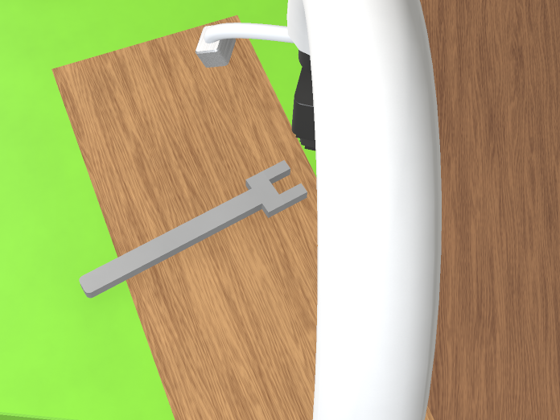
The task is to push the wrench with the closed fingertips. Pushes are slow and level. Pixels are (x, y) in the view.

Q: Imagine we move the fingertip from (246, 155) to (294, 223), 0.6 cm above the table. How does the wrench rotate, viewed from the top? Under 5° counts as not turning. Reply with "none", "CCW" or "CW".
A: CW
